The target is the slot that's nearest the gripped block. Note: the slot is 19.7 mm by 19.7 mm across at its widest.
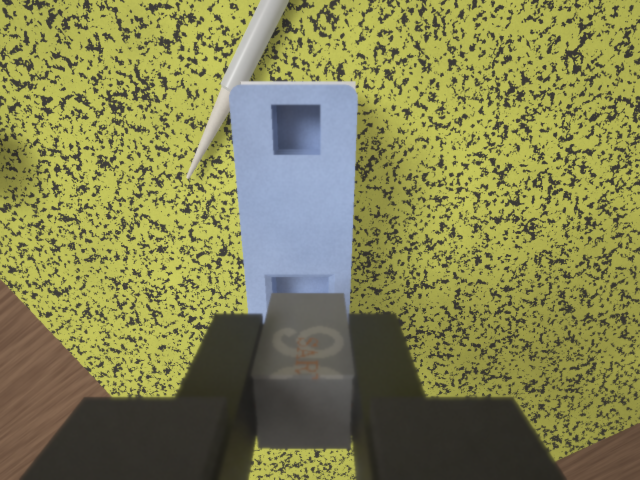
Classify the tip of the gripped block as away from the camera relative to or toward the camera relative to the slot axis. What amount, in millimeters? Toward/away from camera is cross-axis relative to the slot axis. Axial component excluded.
Toward, 10 mm
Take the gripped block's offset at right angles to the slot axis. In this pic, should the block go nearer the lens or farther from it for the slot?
Farther
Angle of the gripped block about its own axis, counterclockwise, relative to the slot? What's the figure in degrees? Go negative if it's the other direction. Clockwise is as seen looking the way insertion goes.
0
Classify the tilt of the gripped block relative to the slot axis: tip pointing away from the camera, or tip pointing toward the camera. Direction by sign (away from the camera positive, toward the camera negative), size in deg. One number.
0
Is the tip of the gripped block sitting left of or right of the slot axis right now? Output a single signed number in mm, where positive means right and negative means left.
3
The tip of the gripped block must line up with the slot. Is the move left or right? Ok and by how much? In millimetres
Left, 3 mm
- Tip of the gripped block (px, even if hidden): (308, 322)
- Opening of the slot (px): (300, 304)
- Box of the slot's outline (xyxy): [270, 279, 328, 328]
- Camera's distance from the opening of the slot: 12.6 cm
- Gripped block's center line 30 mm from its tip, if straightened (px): (304, 411)
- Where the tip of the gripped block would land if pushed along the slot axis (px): (310, 278)
